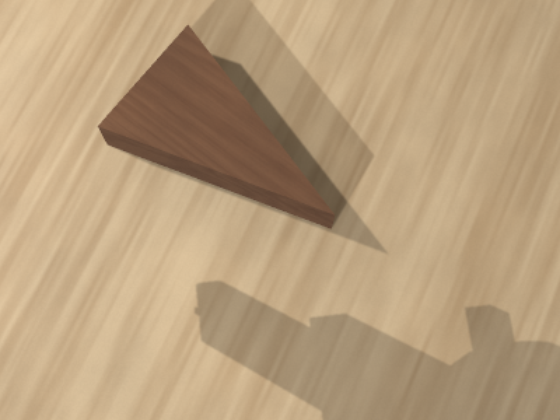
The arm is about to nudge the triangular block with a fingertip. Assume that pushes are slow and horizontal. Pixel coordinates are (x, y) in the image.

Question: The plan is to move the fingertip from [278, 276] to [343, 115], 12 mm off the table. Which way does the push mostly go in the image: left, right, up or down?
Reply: up

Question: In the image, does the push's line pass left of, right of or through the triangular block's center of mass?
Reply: Right of it

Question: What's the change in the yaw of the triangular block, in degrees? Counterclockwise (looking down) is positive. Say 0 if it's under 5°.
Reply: 46
